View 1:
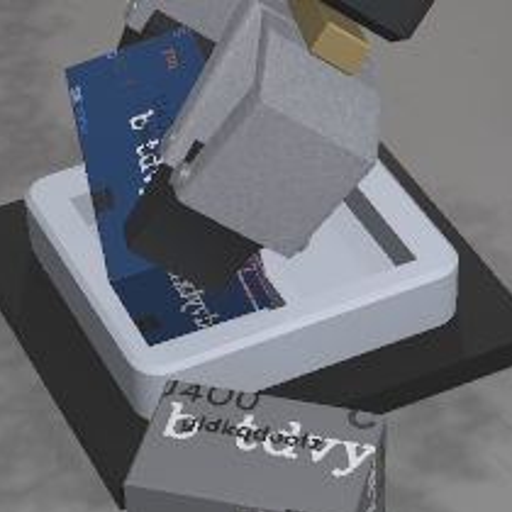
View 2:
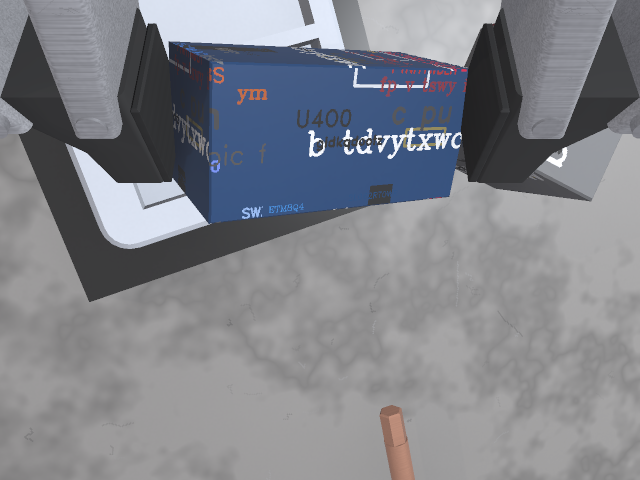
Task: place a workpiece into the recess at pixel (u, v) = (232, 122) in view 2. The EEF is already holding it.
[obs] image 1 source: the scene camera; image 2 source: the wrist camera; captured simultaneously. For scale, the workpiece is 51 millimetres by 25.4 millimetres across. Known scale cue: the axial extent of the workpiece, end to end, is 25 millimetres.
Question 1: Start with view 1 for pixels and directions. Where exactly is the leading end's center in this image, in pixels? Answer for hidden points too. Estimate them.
(186, 221)
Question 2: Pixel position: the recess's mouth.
(175, 250)
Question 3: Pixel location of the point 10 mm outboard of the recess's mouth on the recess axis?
(172, 212)
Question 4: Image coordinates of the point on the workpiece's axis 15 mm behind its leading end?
(164, 178)
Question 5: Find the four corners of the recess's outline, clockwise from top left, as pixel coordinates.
(69, 198), (181, 161), (287, 304), (168, 346)
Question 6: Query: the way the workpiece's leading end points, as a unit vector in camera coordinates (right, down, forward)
[0.27, 0.39, 0.88]
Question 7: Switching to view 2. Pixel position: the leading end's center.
(292, 110)
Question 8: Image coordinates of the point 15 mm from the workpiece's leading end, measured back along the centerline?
(326, 128)
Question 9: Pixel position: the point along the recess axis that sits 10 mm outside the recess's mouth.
(236, 120)
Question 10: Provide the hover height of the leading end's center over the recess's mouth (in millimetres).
16.3
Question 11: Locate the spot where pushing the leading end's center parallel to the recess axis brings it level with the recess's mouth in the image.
(278, 114)
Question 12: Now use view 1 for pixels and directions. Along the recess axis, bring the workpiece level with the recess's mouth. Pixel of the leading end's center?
(191, 284)
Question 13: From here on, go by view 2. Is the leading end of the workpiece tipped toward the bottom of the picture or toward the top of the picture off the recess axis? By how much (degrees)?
16° up
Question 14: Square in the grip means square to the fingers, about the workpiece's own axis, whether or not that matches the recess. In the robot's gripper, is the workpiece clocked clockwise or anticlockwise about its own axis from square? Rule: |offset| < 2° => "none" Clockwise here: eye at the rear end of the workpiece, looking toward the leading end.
clockwise
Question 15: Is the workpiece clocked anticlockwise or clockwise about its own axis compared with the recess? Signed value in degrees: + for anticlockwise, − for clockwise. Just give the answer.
-16
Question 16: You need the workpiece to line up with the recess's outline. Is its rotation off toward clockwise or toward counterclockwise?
It's off toward clockwise.
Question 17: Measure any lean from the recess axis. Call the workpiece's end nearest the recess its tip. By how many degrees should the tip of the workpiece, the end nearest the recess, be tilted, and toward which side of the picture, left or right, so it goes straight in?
14° to the right
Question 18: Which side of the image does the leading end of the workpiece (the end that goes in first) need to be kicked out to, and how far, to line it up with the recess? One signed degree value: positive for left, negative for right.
-14°
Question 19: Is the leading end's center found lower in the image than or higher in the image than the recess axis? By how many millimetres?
1.9 mm higher
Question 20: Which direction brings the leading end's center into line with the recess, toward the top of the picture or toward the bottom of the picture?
down
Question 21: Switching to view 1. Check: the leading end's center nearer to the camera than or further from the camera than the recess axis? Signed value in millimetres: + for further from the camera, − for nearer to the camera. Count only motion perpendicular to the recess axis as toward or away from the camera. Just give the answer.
-10.9
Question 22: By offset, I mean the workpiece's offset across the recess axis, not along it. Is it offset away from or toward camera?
Toward
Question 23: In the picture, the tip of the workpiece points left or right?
right
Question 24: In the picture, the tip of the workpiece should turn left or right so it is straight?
left
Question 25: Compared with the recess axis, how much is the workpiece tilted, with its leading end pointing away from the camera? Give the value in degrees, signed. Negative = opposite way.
+16
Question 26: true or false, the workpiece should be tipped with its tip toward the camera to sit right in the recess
true
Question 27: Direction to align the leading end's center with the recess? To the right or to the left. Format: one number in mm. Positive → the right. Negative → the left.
-2.8
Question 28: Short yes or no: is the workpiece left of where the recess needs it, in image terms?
No
